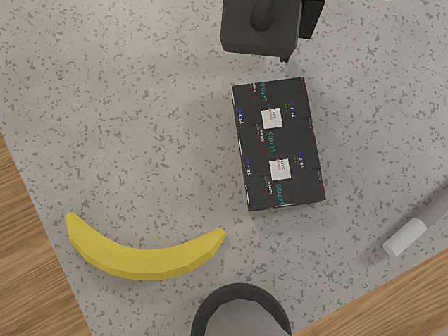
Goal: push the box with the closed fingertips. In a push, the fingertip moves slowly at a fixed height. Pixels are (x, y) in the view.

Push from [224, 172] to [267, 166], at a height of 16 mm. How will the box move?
It slides, and turns counterclockwise by about 15° (seen from above).
